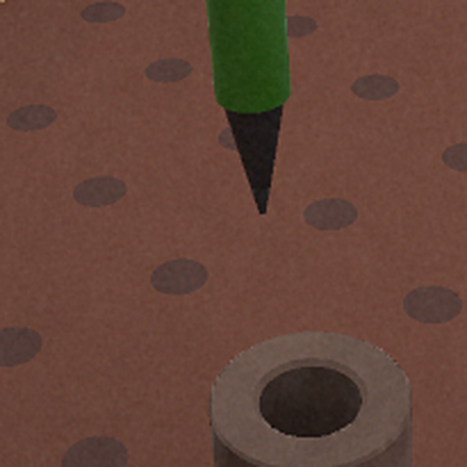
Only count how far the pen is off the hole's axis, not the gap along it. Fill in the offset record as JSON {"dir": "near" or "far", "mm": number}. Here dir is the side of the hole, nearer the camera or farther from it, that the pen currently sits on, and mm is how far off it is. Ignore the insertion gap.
{"dir": "far", "mm": 1.1}
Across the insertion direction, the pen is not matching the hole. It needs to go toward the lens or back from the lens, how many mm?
Toward the lens, 1.1 mm.
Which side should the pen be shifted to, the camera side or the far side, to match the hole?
The camera side, 1.1 mm.
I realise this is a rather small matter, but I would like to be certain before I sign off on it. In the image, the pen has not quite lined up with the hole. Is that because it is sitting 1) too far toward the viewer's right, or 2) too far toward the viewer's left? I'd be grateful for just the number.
2
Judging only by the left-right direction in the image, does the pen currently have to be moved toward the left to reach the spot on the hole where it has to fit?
No
